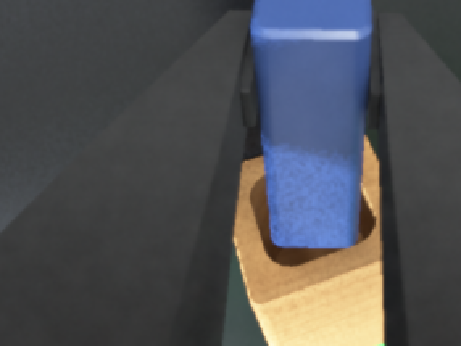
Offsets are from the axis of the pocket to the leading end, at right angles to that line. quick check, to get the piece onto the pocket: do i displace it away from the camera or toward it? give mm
away from the camera, 5 mm
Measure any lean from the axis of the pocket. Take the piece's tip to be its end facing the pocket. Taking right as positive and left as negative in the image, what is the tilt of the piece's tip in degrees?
-6.8°
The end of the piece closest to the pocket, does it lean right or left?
It leans left.
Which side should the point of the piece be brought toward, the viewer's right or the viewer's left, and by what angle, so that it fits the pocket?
The viewer's right, 6.8°
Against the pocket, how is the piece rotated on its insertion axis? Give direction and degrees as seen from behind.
Clockwise 19.5°
